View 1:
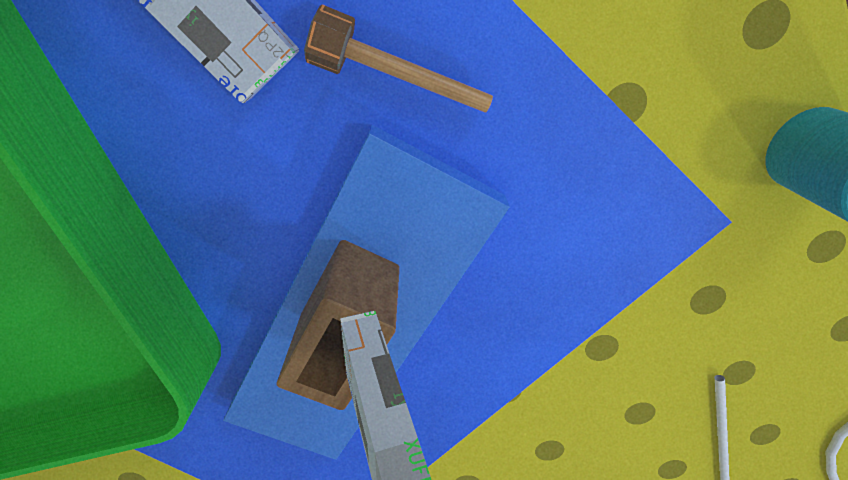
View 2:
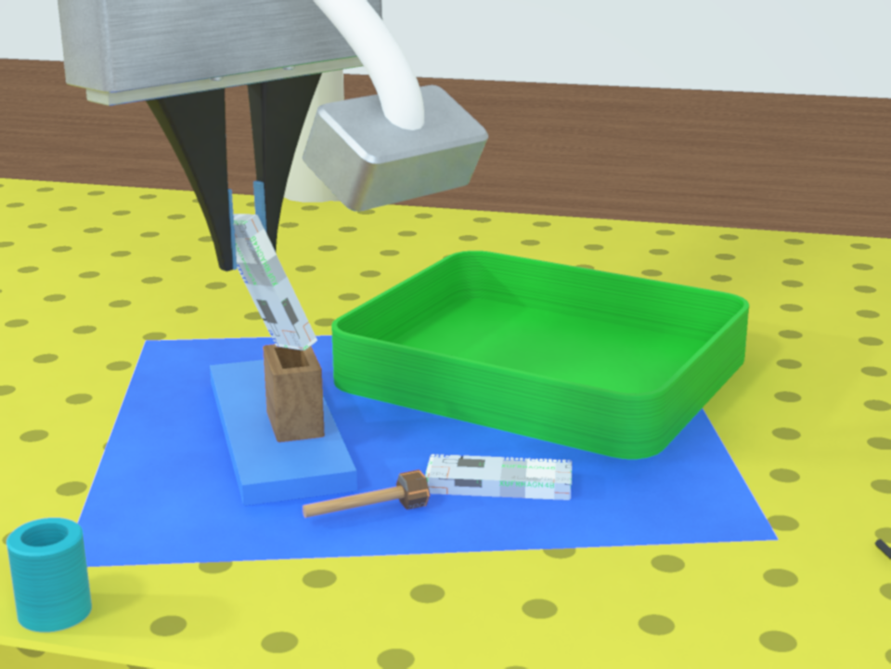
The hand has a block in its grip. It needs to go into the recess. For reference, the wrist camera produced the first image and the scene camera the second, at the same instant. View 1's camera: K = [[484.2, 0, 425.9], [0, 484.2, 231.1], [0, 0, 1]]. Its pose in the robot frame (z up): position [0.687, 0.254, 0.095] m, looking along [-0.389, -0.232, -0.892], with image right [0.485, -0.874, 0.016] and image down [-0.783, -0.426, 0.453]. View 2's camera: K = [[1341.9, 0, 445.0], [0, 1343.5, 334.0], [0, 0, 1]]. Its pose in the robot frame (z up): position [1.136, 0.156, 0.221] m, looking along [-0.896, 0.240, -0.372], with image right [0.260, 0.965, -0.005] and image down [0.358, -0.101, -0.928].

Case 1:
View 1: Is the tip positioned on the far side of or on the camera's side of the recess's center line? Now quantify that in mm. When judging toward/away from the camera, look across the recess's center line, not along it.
Camera's side, 18.4 mm

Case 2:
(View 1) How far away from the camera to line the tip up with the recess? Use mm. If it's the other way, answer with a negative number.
18.4

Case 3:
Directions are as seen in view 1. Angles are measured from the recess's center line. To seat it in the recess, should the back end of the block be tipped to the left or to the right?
left

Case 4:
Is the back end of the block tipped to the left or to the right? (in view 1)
right

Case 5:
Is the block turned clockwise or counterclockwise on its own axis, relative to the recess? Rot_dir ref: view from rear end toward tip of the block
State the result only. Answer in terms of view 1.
Counterclockwise

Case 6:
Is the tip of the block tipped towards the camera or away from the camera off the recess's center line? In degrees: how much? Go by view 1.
Towards, 7.9°

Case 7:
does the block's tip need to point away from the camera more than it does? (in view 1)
yes
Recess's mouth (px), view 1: (333, 359)
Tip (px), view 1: (359, 343)
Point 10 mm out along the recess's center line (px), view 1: (327, 386)
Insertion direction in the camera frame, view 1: [-0.02, -0.45, 0.89]
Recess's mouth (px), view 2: (291, 356)
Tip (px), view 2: (296, 343)
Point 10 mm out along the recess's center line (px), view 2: (290, 335)
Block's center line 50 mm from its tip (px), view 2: (246, 240)
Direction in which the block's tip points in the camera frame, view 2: [0.36, 0.84, 0.41]
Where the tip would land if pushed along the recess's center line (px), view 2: (298, 373)
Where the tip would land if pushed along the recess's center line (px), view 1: (365, 308)
